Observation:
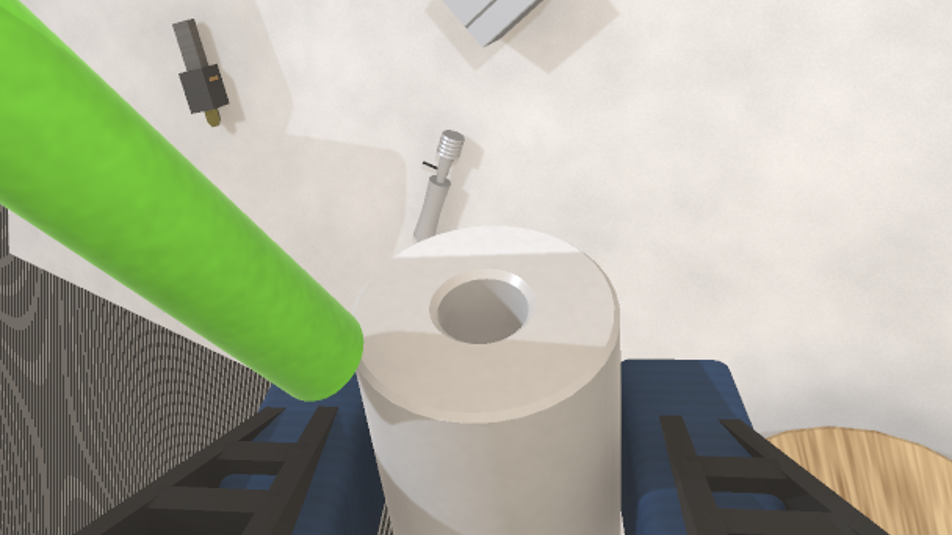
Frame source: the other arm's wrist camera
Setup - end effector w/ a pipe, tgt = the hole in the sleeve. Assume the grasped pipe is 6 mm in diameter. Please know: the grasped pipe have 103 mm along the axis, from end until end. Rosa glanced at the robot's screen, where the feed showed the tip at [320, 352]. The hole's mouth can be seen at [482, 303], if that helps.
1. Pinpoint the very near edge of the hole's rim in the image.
[493, 336]
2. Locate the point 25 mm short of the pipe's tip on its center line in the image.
[23, 116]
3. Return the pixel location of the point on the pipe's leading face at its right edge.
[363, 336]
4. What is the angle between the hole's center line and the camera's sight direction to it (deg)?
48 degrees
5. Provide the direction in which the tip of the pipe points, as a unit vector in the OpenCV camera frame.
[0.32, 0.63, 0.71]
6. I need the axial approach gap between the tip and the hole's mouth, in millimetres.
2 mm
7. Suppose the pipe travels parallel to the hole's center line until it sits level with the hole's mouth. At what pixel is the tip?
[325, 371]
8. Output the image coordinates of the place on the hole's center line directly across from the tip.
[480, 286]
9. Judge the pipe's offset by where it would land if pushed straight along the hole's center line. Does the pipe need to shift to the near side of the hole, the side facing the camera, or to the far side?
far
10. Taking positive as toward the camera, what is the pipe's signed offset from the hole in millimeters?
+3 mm
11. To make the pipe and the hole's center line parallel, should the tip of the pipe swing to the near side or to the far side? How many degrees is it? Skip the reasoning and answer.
near side, 19 degrees
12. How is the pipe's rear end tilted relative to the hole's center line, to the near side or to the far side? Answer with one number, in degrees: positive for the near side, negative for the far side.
+19
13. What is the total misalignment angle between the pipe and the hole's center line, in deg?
26 degrees
